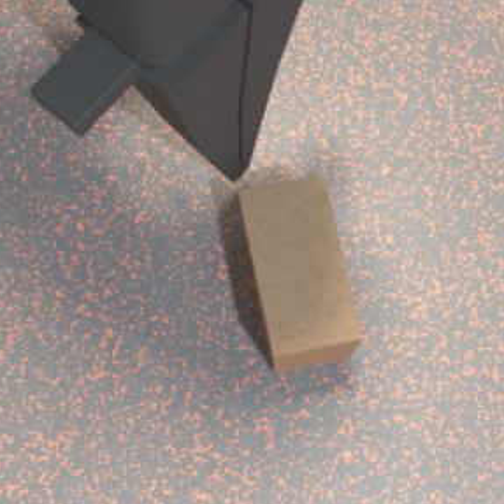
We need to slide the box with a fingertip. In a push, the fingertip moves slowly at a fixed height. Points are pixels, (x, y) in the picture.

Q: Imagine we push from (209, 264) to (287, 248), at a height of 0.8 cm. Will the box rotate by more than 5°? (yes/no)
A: yes
